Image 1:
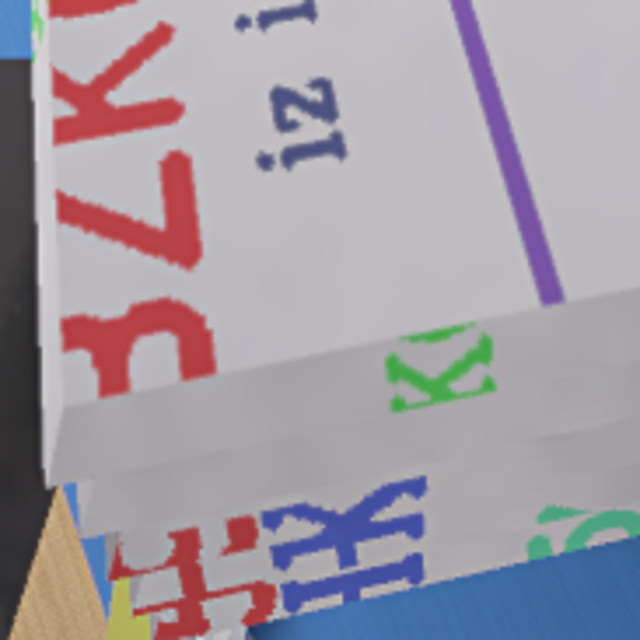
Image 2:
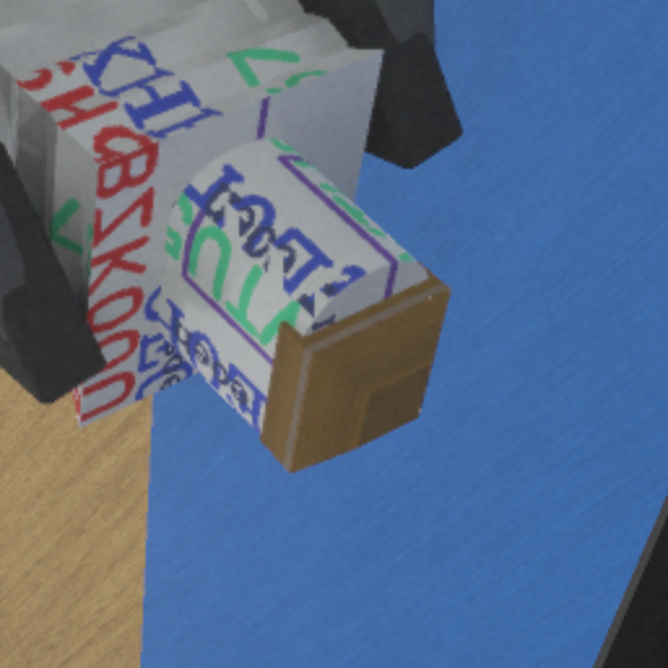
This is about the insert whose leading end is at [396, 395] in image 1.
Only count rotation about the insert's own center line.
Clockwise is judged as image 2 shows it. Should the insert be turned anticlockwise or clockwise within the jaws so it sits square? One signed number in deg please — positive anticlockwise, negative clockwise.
+15
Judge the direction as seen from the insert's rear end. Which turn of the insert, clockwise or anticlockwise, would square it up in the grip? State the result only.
Clockwise
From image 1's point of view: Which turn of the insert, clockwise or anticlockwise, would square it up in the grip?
Clockwise
